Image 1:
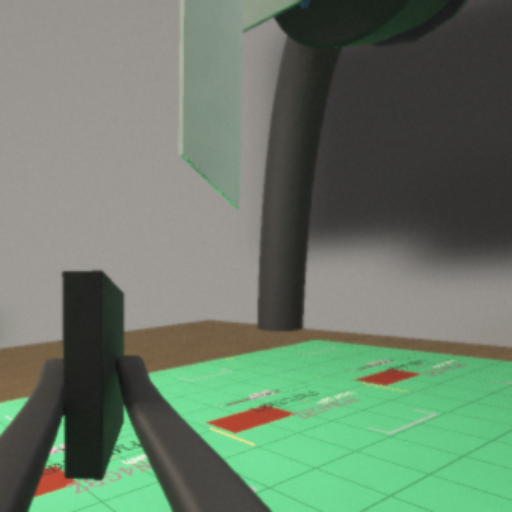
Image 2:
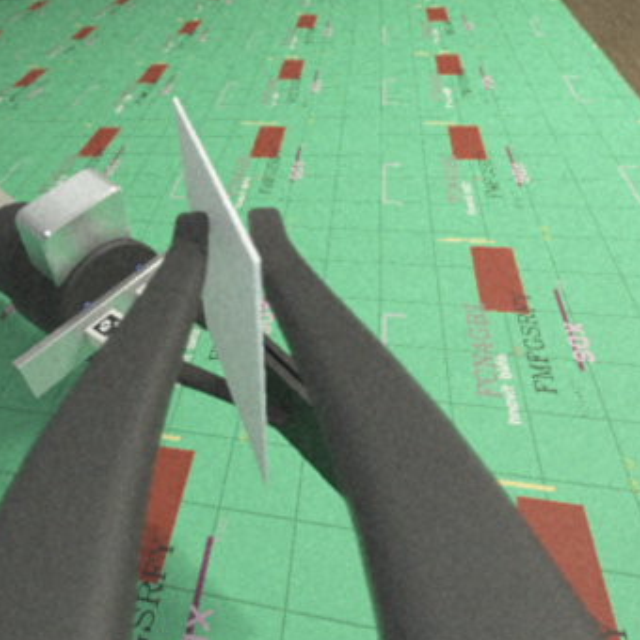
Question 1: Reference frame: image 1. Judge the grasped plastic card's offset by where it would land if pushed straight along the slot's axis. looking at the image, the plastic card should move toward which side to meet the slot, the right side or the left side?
the left side
